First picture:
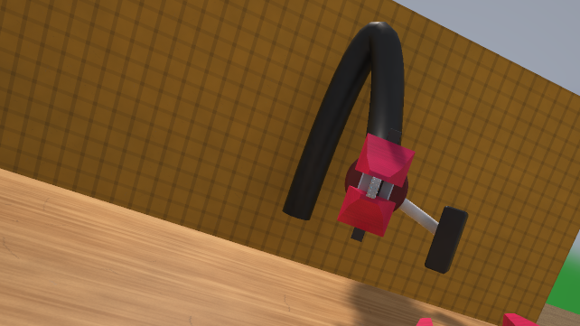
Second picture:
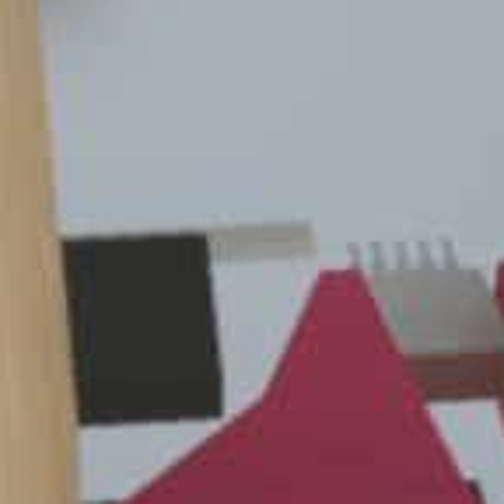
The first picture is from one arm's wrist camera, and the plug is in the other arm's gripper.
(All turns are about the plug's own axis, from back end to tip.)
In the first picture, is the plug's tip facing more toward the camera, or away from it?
toward
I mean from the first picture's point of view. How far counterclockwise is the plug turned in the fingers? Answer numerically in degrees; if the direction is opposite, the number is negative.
0
